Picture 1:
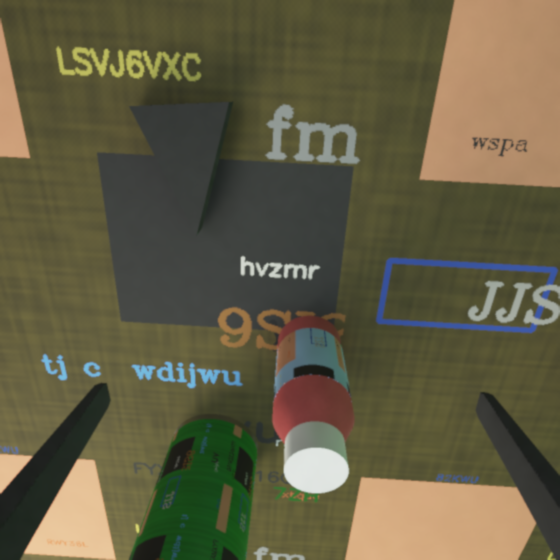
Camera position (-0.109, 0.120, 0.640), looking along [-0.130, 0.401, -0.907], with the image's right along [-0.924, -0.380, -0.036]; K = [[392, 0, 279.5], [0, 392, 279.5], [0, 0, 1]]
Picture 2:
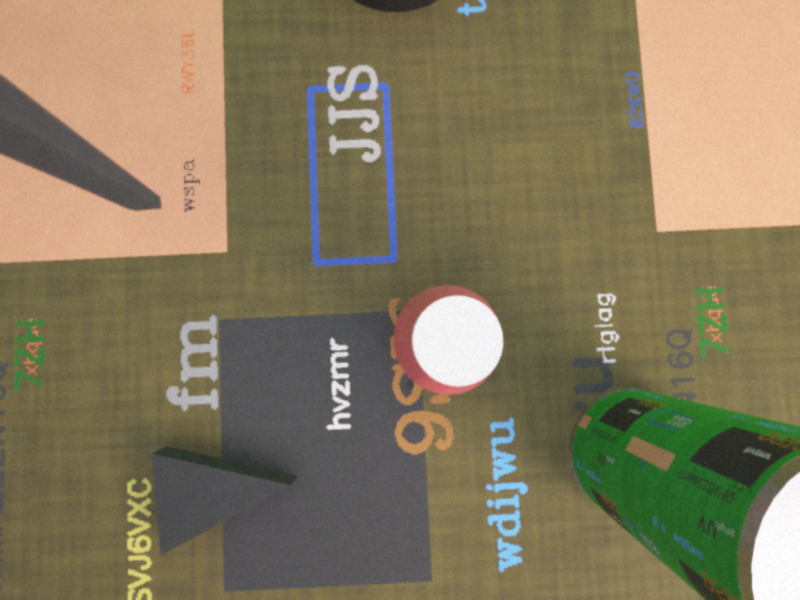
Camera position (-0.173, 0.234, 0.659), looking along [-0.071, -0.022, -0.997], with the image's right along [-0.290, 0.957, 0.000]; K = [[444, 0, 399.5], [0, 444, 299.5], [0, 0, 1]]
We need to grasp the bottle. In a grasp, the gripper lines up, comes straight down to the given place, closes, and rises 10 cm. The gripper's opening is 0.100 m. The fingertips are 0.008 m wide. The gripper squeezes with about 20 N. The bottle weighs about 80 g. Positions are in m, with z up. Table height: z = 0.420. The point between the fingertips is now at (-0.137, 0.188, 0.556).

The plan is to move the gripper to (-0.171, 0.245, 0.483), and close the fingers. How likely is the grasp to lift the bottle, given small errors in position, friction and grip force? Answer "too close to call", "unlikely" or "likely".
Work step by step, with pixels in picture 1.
Open fingertips: (212, 396) and (408, 401)
Their height above the table: 0.063 m
Way in: clear.
The fingers overlap it by 0.036 m from their tips.
Width at the pads: 0.040 m
Once gripped, the pads press on it about 10° from head-on.
Weight: about 80 g
Center of mass: (311, 386), 0.008 m horizontally from the middle of where it's gripped
The pads can hold that.
Answer: likely
